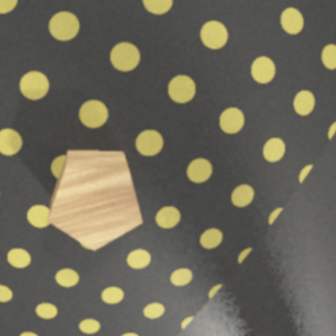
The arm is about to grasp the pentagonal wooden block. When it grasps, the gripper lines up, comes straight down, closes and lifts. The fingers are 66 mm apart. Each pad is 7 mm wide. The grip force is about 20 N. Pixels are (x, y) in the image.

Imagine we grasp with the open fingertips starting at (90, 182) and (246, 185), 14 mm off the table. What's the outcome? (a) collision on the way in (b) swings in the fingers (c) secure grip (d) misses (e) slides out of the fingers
a
